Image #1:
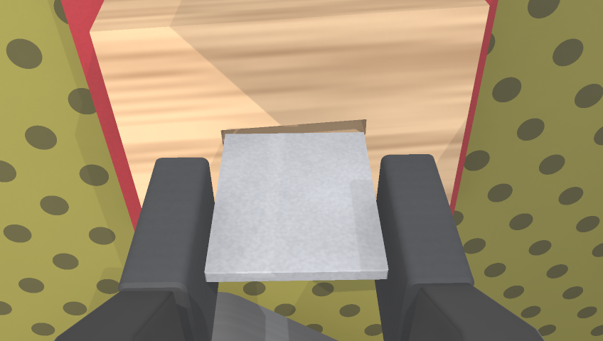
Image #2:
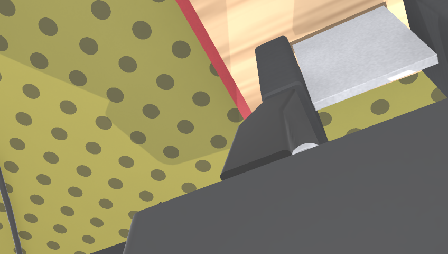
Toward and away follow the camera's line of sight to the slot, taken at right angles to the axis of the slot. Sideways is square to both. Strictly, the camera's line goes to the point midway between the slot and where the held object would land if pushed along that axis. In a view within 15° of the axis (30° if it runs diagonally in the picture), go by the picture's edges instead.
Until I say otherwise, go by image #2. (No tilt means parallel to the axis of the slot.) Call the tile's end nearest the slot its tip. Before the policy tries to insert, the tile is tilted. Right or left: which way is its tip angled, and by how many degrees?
Left, 4 degrees
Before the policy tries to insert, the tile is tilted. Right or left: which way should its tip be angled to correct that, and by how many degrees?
Right, 4 degrees
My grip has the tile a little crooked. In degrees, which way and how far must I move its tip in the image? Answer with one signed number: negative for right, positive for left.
-4°
